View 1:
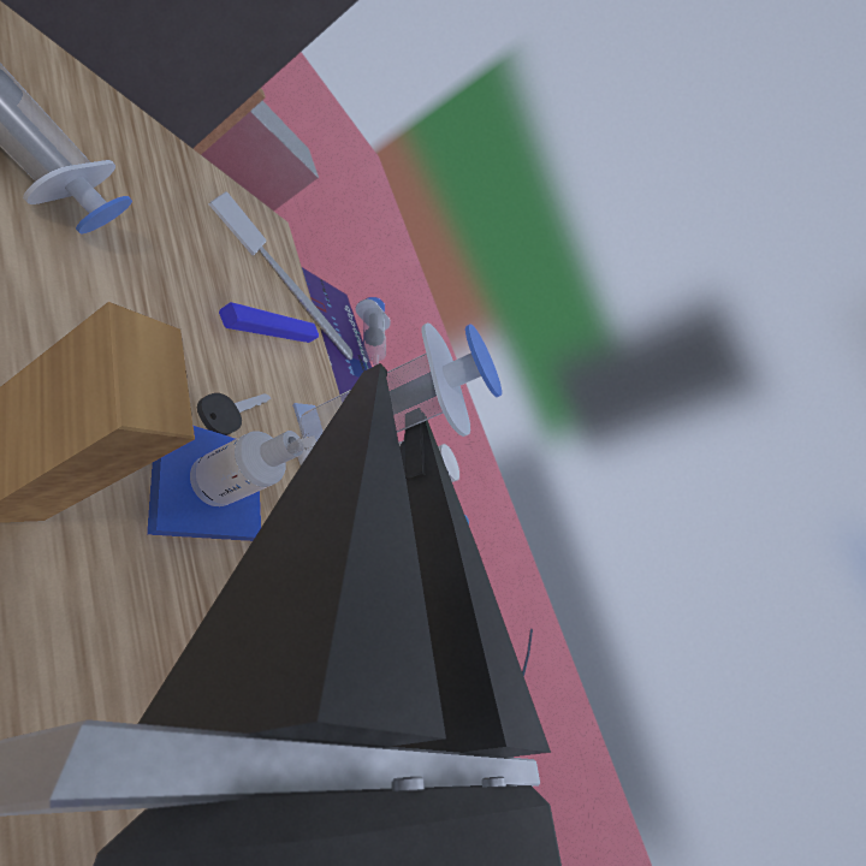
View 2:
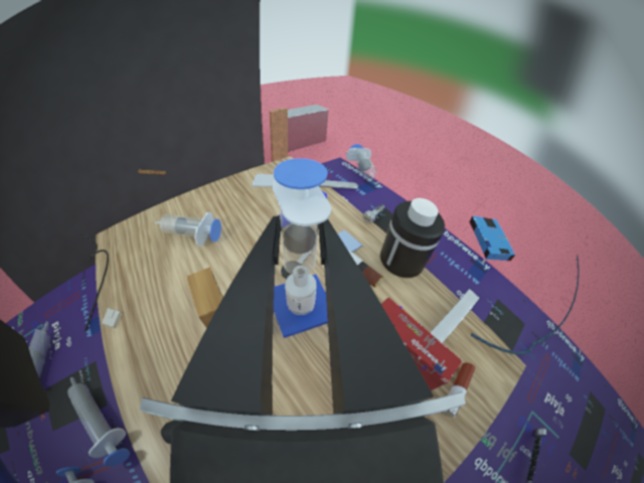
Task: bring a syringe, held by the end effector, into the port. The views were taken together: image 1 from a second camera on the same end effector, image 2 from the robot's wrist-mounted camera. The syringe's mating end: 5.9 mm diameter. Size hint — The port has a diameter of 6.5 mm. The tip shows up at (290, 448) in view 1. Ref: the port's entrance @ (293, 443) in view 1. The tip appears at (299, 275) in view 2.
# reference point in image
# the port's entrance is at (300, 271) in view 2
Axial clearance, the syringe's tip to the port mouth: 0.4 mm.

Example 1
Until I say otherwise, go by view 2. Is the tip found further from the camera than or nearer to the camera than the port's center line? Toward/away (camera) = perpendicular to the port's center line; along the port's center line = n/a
Nearer
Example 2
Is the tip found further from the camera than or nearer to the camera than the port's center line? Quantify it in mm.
4 mm nearer
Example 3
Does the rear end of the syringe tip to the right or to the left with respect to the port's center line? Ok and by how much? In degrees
0 deg
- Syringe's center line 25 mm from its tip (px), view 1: (337, 427)
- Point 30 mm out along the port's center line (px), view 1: (348, 416)
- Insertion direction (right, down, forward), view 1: [-0.87, 0.37, 0.33]
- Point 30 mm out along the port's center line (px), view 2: (300, 245)
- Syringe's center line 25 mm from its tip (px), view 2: (299, 254)
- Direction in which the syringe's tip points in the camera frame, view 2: [-0.07, 0.67, 0.74]
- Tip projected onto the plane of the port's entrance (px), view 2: (299, 275)
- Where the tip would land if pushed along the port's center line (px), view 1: (290, 449)
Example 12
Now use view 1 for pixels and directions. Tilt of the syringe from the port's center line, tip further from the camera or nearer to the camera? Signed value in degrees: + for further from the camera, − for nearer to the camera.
1
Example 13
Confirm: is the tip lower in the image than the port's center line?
Yes
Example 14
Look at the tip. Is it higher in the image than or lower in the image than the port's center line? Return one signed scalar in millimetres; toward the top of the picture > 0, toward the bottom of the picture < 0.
-2
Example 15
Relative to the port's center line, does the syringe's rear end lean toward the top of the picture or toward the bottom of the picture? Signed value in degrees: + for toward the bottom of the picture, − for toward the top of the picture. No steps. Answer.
1
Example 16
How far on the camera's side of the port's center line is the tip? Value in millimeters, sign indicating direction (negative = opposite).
4
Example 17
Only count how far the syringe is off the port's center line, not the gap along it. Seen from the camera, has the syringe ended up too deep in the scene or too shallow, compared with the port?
Too shallow
